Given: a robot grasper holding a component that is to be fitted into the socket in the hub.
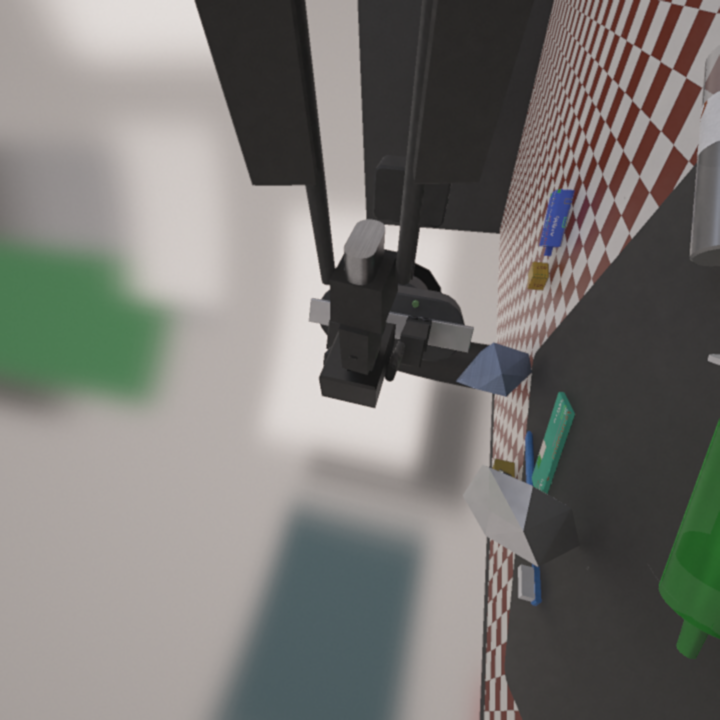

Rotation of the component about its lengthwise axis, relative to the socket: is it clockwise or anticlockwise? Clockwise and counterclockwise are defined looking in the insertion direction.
Clockwise

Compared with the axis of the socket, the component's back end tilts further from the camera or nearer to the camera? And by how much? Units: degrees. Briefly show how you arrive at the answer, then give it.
If it were straight, the component would be seen about 39° from end-on
It's seen about 34° from end-on
Its back end leans 39 - 34 = 5° nearer to the camera, so its tip points further from the camera
=> Nearer, 5°

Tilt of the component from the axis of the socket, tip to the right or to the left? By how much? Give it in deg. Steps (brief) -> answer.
Tip at [364, 356]
50 mm back along its center line: [364, 272]
If it were straight, that would be at [364, 265]
The difference has a component of 0.6 px to the right
At about 2.94 px/mm, that's 0.6 / 2.94 = 0.2 mm
Its back end leans asin(0.2 / 50) = 0° that way
=> 0°
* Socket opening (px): [364, 357]
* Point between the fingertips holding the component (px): [365, 276]
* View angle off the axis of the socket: 38°
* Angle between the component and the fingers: 6°
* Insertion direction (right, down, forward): [0.01, 0.62, 0.79]
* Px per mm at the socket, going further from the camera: 1.7
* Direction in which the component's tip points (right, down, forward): [0.01, 0.55, 0.83]
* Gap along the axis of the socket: 0.7 mm
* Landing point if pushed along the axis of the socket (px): [364, 357]
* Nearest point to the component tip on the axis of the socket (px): [364, 356]
